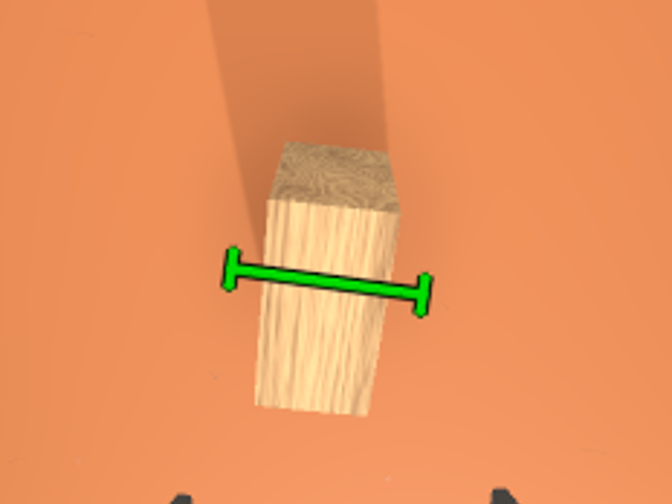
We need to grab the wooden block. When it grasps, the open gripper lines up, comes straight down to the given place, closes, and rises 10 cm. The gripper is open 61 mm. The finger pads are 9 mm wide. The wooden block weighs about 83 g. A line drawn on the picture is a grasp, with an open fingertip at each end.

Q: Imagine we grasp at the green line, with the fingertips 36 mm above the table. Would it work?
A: Yes
